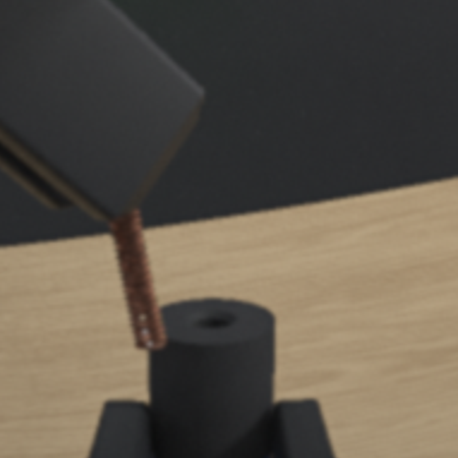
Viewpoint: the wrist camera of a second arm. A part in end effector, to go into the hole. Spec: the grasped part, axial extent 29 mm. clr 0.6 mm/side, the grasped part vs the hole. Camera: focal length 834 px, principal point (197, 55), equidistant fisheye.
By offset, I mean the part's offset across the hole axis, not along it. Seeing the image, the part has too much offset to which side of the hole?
The left

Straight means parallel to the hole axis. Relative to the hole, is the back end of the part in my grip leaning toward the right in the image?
No

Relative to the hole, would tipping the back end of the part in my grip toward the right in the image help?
Yes

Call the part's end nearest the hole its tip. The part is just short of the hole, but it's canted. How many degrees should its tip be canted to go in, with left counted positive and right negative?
+10.2°

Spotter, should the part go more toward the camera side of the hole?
No

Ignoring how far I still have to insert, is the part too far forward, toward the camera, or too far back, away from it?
It's too far forward.

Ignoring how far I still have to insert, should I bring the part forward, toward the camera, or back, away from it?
I should bring it back.
